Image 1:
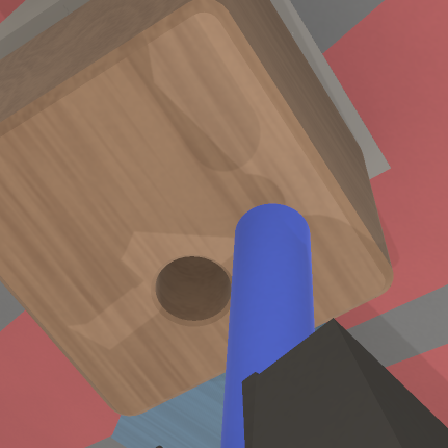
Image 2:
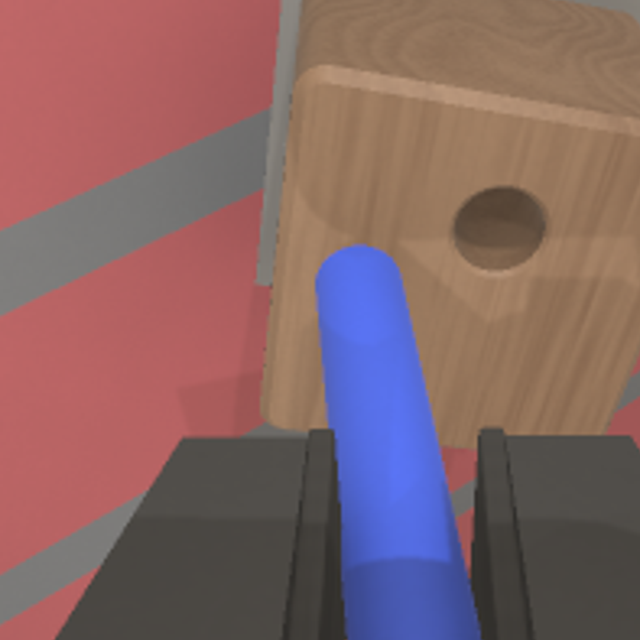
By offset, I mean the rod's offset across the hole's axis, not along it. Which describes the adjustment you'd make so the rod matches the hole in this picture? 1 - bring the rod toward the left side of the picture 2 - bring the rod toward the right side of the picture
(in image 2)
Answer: 2

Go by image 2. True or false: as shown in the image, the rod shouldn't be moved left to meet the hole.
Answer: True

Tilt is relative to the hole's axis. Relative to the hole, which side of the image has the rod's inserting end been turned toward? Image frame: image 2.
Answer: Left
